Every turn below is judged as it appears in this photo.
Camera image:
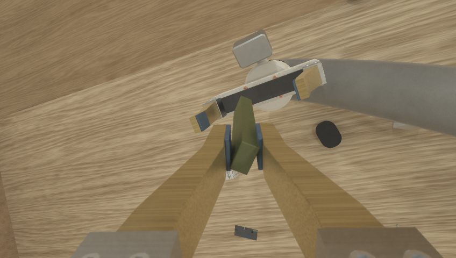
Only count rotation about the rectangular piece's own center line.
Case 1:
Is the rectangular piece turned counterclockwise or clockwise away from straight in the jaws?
clockwise
